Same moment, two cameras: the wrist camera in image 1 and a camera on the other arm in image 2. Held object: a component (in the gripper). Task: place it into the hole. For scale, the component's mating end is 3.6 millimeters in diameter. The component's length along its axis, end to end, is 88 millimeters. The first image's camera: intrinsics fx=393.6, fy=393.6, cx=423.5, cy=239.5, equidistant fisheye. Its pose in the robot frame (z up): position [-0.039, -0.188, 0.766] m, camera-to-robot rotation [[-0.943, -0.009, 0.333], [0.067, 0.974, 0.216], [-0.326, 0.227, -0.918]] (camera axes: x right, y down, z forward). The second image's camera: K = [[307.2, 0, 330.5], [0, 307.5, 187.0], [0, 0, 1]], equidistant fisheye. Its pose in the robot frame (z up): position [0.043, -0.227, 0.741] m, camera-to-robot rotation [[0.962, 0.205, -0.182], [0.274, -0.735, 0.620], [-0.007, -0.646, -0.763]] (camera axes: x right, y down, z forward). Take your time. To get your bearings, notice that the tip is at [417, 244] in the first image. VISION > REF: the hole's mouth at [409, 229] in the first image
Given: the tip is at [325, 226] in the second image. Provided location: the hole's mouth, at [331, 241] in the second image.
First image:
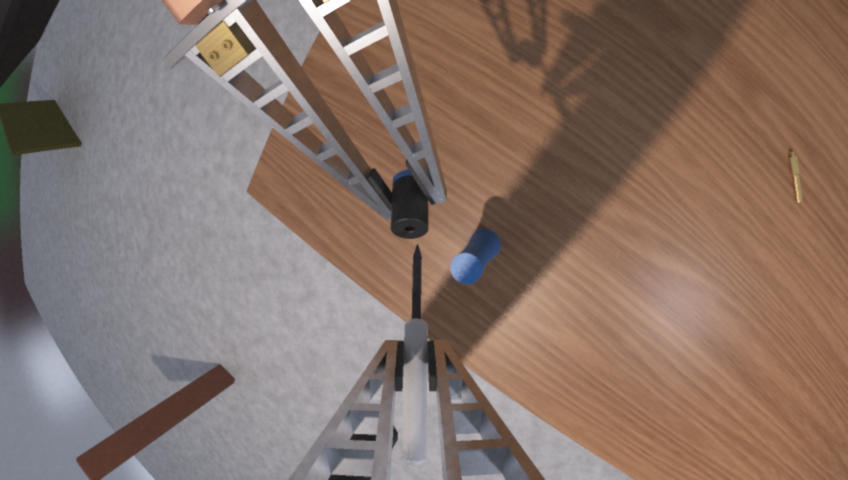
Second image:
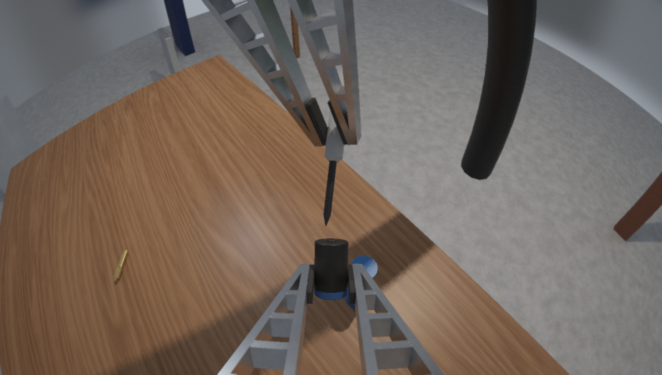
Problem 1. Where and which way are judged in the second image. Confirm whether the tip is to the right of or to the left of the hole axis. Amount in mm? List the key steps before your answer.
Tip at [325, 226], hole at [331, 241]
Gap along the axis ≈ 7.0 mm
Pushed straight in, it lands at [325, 240]
Its miss has a component of 6.1 px left
Scale that way ≈ 2.09 px/mm
Offset = 6.1 / 2.09 = 2.9 mm
So: Left, 2.9 mm
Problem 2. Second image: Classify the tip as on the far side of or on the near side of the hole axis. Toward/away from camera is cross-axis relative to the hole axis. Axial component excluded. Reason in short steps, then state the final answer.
The second image: tip at [325, 226], hole at [331, 241]
The first image: tip at [417, 244], hole at [409, 229]
Let g be the gap along the axis, d the offset away from the second image's camera, and s the offset to the right in the second image
s ≈ -2.9 mm
In the second image it looks 7.2 mm out along the axis: 0.98 g + 0.19 d = 7.2
In the first image it looks 3.4 mm across the axis (right is positive): 0.5 d - 0.87 s = 3.4
Solving: g = 7.0 mm, d = 1.8 mm
So: Far side
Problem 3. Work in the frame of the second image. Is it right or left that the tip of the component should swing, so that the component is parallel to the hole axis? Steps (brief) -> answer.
Tip at [325, 226]
50 mm back along its center line: [337, 125]
If it were straight, that would be at [327, 121]
The difference has a component of 9.7 px right
At about 2.04 px/mm, that's 9.7 / 2.04 = 4.8 mm
Its back end leans asin(4.8 / 50) = 6° that way, so its tip points left
So: Right
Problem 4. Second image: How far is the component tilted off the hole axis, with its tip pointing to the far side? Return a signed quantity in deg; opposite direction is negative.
-8
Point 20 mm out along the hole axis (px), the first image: [409, 272]
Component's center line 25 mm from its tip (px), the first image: [416, 303]
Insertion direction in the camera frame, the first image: [-0.01, -0.86, 0.51]
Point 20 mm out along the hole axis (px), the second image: [332, 199]
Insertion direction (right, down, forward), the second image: [-0.02, 1.00, 0.02]
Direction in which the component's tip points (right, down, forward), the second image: [-0.11, 0.99, -0.12]
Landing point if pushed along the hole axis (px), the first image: [417, 229]
